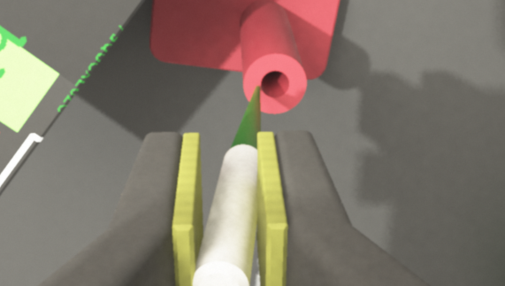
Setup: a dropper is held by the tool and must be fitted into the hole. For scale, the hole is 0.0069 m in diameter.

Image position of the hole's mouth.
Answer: (275, 84)
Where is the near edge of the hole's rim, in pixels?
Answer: (273, 70)
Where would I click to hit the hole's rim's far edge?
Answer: (276, 97)
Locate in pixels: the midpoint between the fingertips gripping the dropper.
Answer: (229, 188)
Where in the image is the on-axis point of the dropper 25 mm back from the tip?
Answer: (251, 119)
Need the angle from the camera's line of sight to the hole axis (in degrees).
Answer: 20°
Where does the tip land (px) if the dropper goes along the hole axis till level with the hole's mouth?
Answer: (257, 85)
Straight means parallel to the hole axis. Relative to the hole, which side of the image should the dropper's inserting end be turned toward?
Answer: Left
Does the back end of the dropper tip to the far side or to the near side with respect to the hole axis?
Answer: Near side
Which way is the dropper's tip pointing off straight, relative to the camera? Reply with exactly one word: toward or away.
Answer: away
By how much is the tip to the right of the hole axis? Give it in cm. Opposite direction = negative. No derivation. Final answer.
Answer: -0.42
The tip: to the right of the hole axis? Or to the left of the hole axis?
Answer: Left
